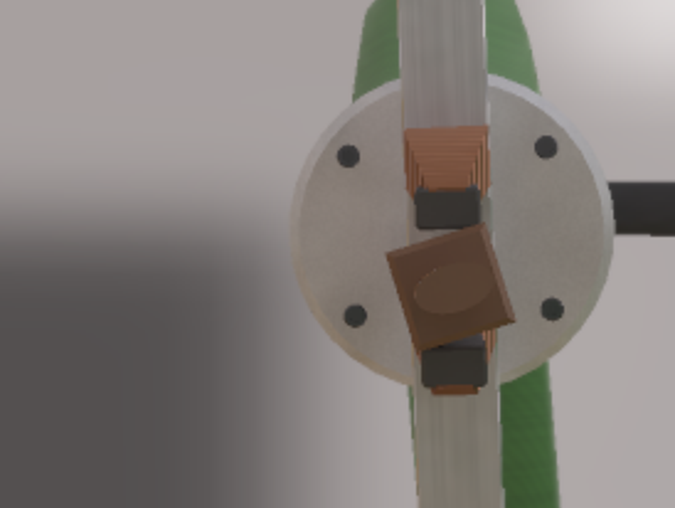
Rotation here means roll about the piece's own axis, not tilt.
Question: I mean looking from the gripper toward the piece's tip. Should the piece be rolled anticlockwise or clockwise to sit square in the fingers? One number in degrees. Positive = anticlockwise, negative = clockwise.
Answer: 15
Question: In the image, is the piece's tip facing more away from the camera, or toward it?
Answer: toward
